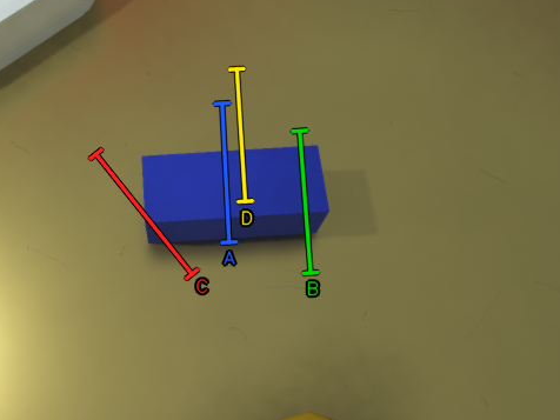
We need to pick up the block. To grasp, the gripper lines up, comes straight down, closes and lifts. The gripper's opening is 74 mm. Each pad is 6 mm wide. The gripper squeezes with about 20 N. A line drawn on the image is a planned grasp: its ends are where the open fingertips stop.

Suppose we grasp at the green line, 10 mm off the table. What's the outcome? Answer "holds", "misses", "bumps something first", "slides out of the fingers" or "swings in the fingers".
holds
